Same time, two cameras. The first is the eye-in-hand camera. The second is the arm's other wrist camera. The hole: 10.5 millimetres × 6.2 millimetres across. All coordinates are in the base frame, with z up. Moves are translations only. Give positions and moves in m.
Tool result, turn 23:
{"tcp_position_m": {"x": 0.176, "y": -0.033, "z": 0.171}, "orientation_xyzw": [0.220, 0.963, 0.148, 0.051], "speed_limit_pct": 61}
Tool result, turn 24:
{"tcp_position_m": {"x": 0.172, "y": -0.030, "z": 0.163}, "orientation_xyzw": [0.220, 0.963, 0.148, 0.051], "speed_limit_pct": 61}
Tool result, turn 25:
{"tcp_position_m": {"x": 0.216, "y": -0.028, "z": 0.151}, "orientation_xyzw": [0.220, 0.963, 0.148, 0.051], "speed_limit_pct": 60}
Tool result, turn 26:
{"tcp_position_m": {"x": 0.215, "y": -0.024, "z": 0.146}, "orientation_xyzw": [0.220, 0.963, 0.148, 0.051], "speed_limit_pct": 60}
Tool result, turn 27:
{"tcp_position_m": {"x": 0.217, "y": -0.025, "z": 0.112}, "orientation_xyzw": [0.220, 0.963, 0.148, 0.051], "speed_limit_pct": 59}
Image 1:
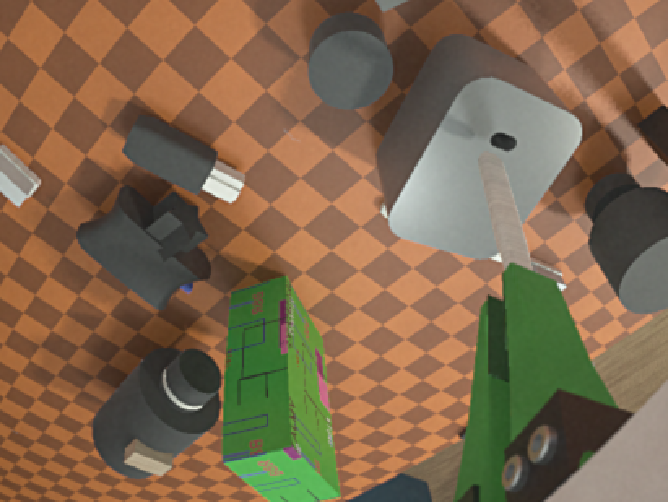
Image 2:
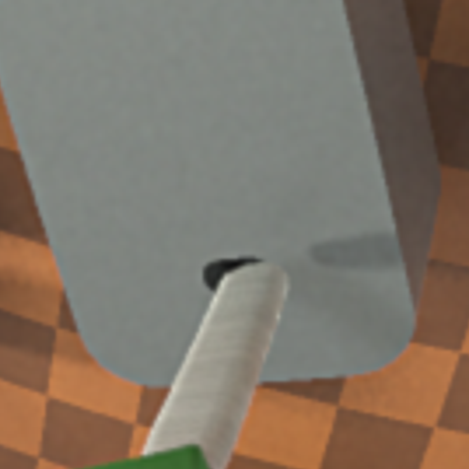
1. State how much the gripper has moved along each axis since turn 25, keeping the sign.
{"x": 0.001, "y": 0.003, "z": -0.039}
